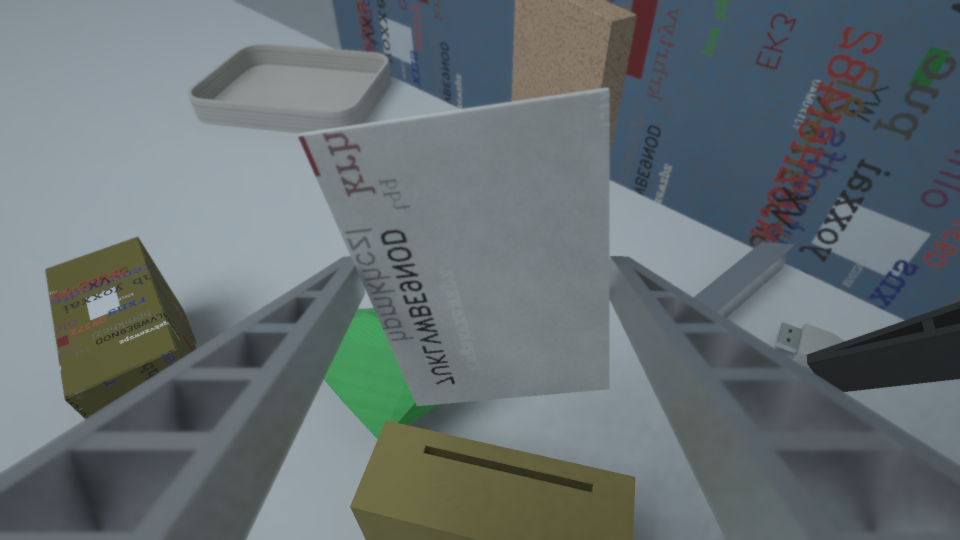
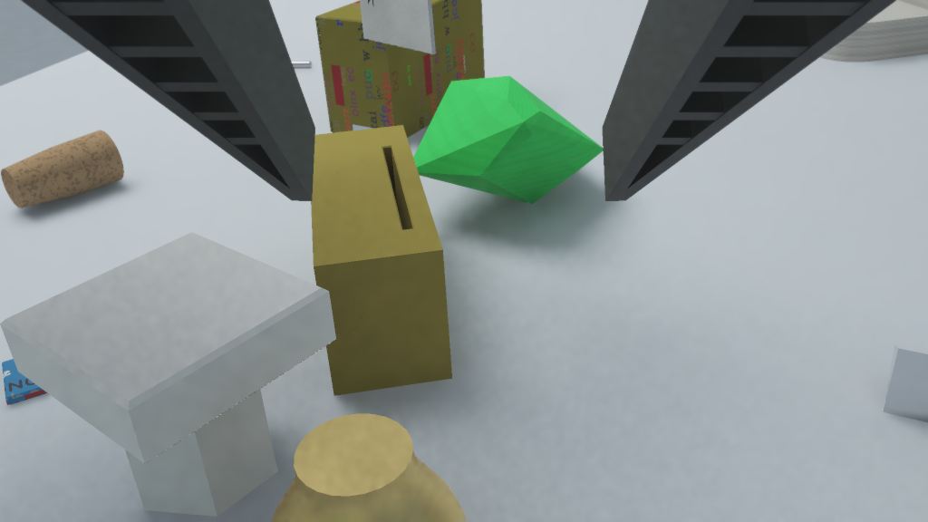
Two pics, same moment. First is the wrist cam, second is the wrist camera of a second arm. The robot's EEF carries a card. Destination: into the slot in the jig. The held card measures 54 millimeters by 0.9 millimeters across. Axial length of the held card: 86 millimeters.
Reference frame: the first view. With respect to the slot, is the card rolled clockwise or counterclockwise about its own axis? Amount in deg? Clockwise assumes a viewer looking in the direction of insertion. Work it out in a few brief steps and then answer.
Across its tip, its midline runs from (422, 404) to (604, 388)
Matched to the slot, that would run from (426, 386) to (605, 408)
So it's rolled about 14° counterclockwise
So: Counterclockwise, 14 degrees
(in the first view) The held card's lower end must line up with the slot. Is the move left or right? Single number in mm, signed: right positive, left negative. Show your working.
Tip at (511, 396), slot at (506, 467)
Gap along the axis ≈ 37.5 mm
Pushed straight in, it lands at (507, 457)
Its miss has a component of 0.4 px right
Scale that way ≈ 3.06 px/mm
Offset = 0.4 / 3.06 = 0.1 mm
So: -0.1
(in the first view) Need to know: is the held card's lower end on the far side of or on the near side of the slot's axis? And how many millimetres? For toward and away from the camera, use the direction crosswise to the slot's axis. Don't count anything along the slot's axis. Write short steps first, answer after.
The first view: tip at (511, 396), slot at (506, 467)
The second view: tip at (396, 45), slot at (396, 183)
Let g be the gap along the axis, d the offset away from the first view's camera, and s the offset to the right in the first view
s ≈ 0.1 mm
In the first view it looks 18.6 mm out along the axis: 0.41 g + 0.91 d = 18.6
In the second view it looks 34.5 mm out along the axis: 0.91 g + 0.09 d - 0.4 s = 34.5
Solving: g = 37.6 mm, d = 3.5 mm
So: Far side, 3.5 mm
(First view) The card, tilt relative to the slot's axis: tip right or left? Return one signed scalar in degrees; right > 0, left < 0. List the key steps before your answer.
Tip at (511, 396)
50 mm back along its center line: (482, 266)
If it were straight, that would be at (519, 270)
The difference has a component of 37.0 px left
At about 4.67 px/mm, that's 37.0 / 4.67 = 7.9 mm
Its top leans asin(7.9 / 50) = 9° that way, so its tip points right
So: +9
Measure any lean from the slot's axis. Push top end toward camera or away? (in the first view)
toward
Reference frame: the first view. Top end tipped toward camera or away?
away
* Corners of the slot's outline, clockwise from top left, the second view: (382, 146), (391, 145), (413, 227), (402, 229)
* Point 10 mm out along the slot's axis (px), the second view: (392, 149)
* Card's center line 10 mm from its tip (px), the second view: (391, 4)
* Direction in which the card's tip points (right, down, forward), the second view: [0.08, 0.94, 0.34]
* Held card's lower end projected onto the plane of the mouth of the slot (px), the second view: (408, 181)
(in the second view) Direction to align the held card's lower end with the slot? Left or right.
Left
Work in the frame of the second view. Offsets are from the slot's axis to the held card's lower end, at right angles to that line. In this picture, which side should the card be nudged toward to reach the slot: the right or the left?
It should be nudged toward the left.
